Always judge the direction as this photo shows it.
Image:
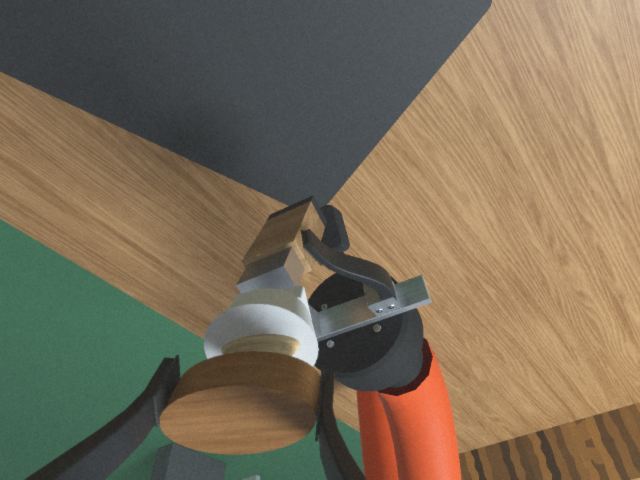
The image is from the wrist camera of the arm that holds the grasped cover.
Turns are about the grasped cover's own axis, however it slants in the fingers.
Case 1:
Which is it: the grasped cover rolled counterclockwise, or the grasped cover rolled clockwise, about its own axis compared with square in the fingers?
counterclockwise
